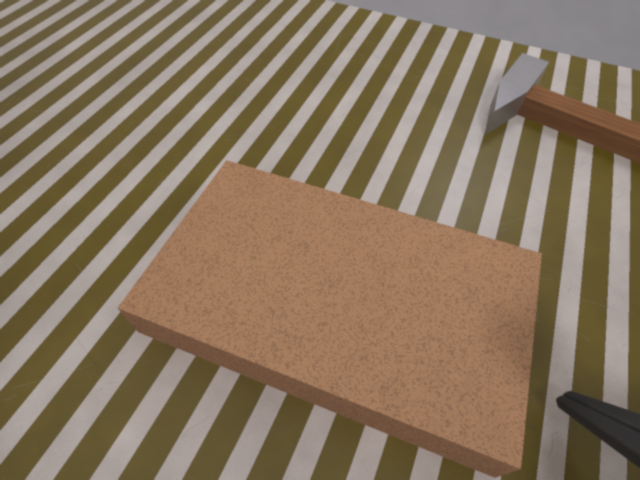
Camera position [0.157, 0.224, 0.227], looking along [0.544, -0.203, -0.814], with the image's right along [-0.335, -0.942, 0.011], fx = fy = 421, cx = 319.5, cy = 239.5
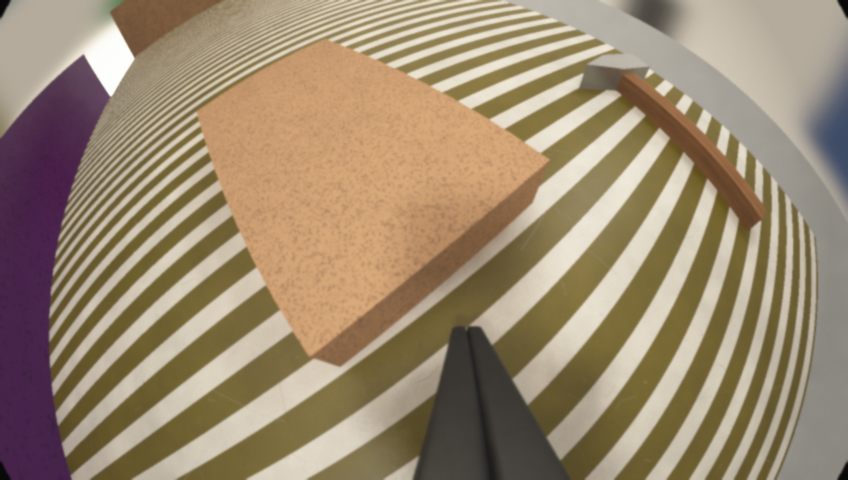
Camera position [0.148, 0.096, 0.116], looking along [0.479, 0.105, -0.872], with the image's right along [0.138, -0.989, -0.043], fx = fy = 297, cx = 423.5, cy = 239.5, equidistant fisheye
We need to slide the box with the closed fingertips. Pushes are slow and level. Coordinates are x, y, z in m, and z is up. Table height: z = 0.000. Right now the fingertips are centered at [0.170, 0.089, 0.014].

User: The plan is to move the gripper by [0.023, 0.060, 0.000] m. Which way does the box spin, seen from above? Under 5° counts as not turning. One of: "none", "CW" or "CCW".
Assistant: CW

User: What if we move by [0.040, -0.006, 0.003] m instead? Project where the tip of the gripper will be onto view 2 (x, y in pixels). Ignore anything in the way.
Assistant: [489, 230]
